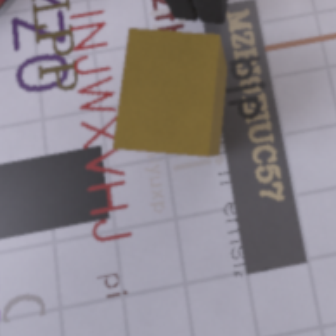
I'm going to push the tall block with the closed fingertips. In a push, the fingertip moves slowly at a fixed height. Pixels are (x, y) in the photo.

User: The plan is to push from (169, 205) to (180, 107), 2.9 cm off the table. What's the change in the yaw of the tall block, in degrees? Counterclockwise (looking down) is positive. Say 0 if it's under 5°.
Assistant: 0
